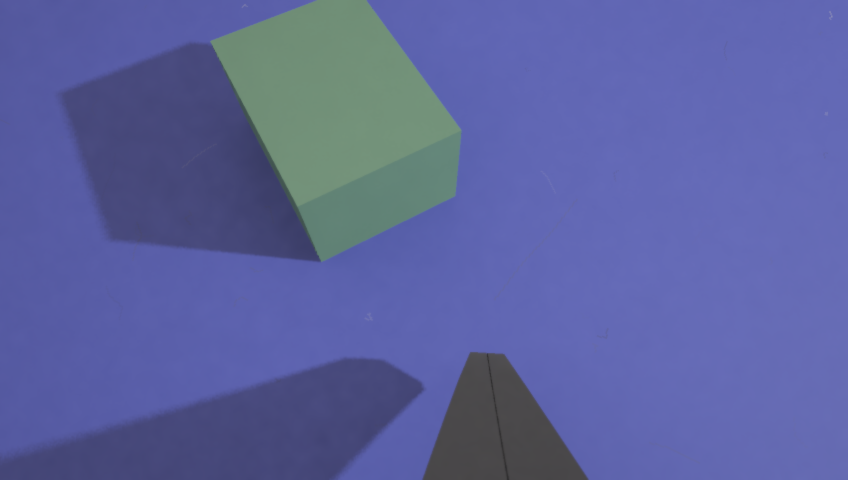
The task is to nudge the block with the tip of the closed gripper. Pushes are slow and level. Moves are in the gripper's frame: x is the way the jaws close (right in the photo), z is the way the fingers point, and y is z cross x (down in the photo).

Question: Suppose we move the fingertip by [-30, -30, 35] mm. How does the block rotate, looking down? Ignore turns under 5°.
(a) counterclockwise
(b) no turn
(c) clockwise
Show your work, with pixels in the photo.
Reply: The push goes from [485, 366] to [358, 159].
In the photo, it goes mostly up.
The center of mass is at [338, 122]. Projected to the push's height, it's at [340, 129].
The push's line passes through the center of mass.
Pushing up, through the center of mass, slides it with almost no turn.
Answer: b
